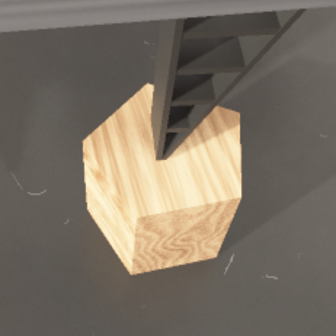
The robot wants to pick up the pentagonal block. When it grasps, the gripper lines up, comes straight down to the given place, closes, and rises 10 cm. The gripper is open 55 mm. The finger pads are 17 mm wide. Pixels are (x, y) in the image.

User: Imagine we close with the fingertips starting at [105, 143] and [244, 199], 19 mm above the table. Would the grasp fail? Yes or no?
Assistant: No
